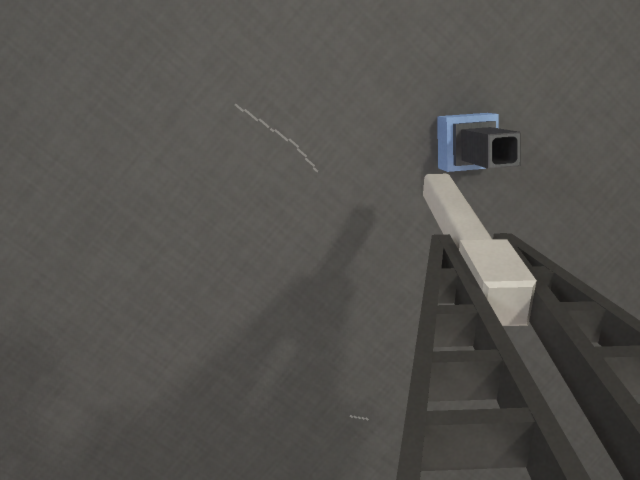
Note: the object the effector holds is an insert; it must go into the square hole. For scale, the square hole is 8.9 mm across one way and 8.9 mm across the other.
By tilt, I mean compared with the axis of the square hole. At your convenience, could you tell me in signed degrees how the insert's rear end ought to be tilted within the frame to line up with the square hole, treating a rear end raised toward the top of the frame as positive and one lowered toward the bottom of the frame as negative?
+14°
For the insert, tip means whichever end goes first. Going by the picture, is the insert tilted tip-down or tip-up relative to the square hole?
tip-up
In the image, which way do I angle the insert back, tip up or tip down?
Tip down
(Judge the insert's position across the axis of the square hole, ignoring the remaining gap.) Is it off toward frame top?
No
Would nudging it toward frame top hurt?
No
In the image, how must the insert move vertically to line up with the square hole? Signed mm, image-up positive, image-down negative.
+18 mm
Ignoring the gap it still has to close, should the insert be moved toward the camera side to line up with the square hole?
No
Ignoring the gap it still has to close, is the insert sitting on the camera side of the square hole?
Yes
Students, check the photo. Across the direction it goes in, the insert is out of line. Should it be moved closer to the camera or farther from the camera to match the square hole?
Farther
